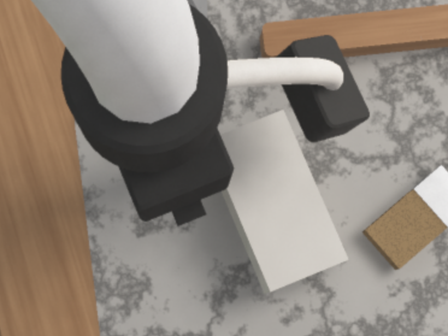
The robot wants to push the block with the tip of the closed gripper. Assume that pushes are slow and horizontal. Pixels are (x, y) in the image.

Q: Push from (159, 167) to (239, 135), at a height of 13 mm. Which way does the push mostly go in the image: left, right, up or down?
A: right

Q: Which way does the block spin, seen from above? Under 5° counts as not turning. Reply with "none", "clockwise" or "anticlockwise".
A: clockwise
